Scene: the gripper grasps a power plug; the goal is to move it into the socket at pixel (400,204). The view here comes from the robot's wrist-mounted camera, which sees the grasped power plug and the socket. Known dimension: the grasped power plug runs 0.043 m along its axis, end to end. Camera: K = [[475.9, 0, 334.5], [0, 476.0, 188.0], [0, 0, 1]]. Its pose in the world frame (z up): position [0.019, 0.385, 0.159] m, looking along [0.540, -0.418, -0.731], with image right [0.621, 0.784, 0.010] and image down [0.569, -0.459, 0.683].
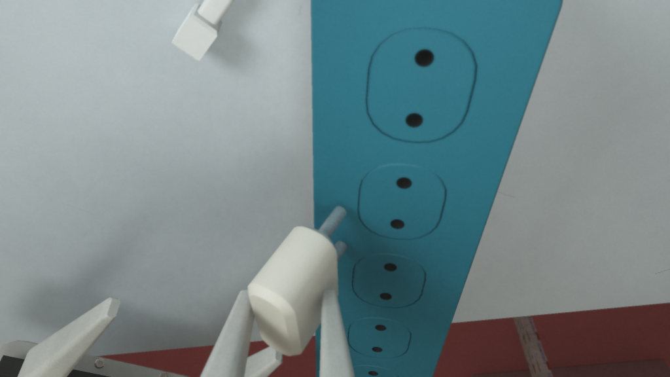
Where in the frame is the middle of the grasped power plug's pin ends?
[342, 227]

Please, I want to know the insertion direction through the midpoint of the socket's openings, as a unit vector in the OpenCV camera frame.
[0.14, -0.67, 0.73]

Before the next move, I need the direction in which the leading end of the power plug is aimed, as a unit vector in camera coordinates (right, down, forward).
[0.50, -0.64, 0.59]

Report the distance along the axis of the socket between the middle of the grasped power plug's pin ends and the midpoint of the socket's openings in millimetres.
1.4 mm

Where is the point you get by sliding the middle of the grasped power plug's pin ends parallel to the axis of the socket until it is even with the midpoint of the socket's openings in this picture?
[342, 224]

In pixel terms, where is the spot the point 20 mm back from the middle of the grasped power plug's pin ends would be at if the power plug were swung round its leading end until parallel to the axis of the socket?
[333, 273]

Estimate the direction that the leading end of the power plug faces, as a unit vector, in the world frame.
[0.26, 0.44, -0.86]

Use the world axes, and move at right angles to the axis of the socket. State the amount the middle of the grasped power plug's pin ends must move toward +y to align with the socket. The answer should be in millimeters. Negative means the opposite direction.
22.6

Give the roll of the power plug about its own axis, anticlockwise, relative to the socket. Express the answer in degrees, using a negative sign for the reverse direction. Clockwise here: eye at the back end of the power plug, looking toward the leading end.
1

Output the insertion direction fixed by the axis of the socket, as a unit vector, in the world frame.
[0.10, 0.12, -0.99]

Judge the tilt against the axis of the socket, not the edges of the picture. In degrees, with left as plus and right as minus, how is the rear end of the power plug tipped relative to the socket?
+21°

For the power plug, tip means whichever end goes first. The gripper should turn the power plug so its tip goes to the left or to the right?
So the tip goes to the left.

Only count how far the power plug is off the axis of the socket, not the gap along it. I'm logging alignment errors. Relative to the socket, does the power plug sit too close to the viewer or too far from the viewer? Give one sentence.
It sits too far from the viewer.

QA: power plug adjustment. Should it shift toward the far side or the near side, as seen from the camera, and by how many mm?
Near side, 13.3 mm

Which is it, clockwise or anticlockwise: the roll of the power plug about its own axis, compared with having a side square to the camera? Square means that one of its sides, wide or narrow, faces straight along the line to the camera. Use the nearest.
anticlockwise

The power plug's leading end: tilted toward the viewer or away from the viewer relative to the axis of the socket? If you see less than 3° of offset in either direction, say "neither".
toward

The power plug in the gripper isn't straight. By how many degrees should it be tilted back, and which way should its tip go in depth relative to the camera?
5°, tip away from the camera

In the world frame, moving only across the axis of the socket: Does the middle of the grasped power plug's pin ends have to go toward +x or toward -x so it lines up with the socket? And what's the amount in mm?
1.7 mm +x
